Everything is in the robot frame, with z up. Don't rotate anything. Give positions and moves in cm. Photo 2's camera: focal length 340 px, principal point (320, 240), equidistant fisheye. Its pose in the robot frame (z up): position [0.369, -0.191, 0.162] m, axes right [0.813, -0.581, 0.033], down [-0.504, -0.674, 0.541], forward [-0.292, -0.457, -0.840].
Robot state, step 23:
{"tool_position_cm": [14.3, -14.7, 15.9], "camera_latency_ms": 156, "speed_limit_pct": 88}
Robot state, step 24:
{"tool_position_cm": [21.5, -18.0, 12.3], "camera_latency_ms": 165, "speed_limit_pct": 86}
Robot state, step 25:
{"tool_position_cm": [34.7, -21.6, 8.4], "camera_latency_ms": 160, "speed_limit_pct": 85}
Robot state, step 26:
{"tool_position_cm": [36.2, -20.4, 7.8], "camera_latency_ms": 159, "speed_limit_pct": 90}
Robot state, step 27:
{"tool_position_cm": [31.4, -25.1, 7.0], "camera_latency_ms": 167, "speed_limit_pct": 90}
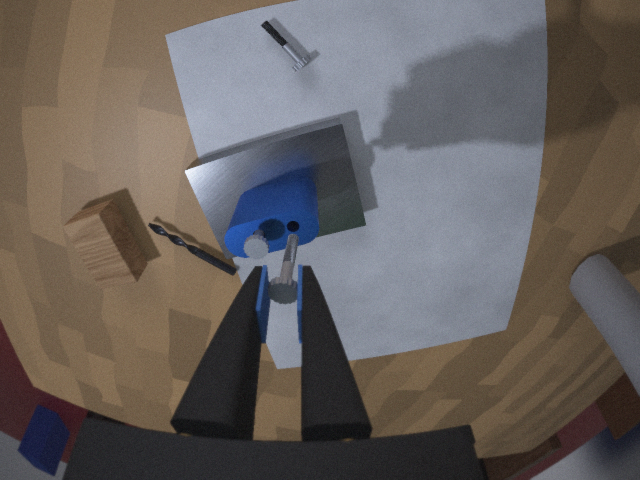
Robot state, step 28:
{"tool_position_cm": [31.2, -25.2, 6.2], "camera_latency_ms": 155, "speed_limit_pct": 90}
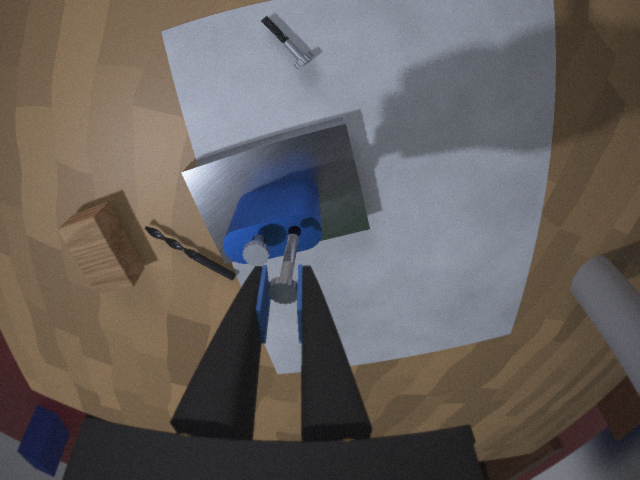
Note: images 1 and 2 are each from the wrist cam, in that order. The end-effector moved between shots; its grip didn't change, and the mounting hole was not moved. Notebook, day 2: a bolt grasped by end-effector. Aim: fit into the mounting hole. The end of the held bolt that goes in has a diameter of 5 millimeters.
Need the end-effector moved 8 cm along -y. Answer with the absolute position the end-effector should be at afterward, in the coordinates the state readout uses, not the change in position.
[31.2, -33.2, 6.2]
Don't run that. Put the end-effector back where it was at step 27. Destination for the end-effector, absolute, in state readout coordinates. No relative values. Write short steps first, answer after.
Now at [31.2, -25.2, 6.2]
Move by [0.2, 0.1, 0.8]
x: 31.2 + 0.2 = 31.4
y: -25.2 + 0.1 = -25.1
z: 6.2 + 0.8 = 7.0
Answer: [31.4, -25.1, 7.0]
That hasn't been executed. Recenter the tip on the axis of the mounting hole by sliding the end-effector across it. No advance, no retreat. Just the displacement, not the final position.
[-0.1, -0.2, 0.0]
